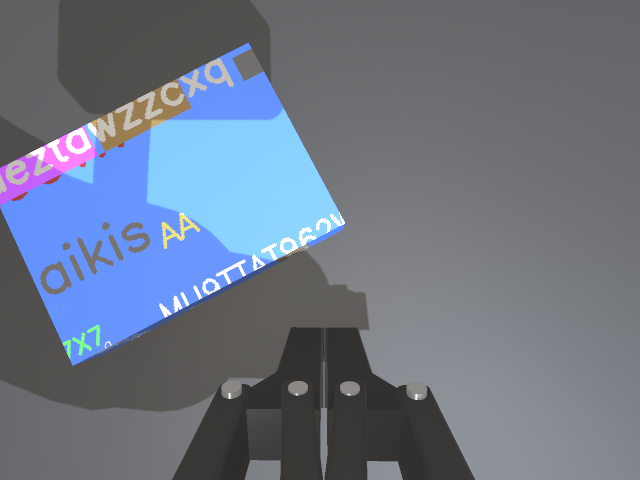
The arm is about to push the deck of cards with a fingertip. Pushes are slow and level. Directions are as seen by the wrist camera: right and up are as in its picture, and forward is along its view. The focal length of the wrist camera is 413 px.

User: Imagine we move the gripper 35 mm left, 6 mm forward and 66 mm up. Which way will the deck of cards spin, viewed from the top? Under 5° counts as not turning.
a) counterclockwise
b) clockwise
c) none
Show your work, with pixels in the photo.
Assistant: The push goes from (324, 347) to (215, 138).
In the photo, it goes mostly up.
The center of mass is at (174, 204). Projected to the push's height, it's at (170, 202).
The push's line passes right of the center of mass.
Pushing up, right of the center of mass, turns it counterclockwise.
Answer: a
